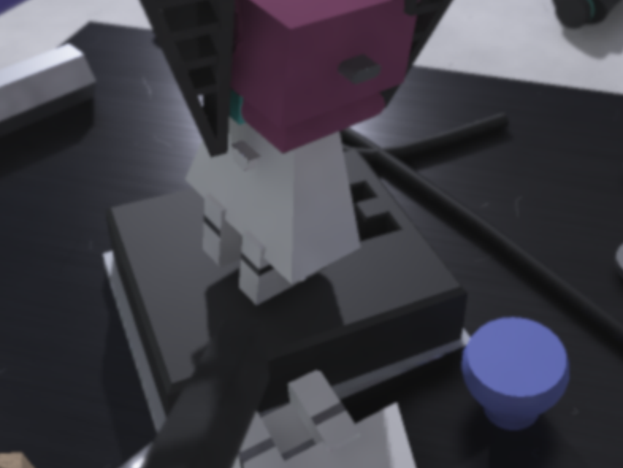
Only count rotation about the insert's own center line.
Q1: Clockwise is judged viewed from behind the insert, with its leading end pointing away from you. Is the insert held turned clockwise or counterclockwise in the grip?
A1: counterclockwise
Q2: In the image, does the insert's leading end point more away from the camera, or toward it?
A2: away
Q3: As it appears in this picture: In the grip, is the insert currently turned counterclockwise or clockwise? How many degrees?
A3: counterclockwise, 16°
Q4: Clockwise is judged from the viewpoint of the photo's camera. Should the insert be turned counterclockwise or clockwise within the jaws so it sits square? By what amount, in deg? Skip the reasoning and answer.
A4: clockwise, 16°
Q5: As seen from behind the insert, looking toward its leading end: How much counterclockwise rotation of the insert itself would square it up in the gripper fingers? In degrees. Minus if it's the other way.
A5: -16
